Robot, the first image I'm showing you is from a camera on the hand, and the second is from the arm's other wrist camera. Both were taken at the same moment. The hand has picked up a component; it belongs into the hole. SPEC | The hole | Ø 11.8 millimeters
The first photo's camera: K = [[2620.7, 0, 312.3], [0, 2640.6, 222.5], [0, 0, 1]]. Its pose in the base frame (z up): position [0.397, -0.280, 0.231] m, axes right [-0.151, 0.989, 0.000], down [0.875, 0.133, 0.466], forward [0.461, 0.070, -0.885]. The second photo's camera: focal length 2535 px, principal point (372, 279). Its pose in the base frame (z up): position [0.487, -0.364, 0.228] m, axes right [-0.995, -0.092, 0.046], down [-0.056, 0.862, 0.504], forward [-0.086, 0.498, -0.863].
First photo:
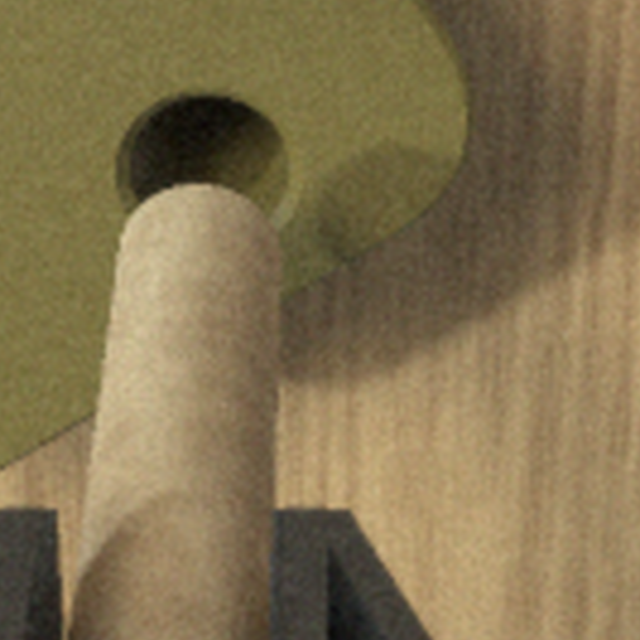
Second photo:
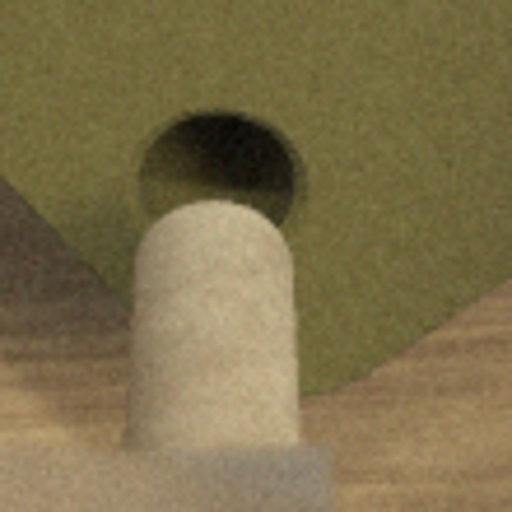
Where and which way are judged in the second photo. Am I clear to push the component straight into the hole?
Yes. It's lined up and straight, so slide it straight in.
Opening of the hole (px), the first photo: (209, 175)
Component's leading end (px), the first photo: (200, 257)
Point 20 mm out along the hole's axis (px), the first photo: (198, 312)
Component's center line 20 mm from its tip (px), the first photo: (188, 411)
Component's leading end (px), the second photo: (213, 270)
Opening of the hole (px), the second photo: (216, 191)
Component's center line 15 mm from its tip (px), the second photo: (212, 386)
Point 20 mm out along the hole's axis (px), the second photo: (214, 331)
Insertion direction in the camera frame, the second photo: [-0.05, -0.50, 0.86]
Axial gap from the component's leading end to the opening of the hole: 12.1 mm
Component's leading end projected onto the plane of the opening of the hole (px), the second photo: (214, 188)
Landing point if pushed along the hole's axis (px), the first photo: (206, 176)
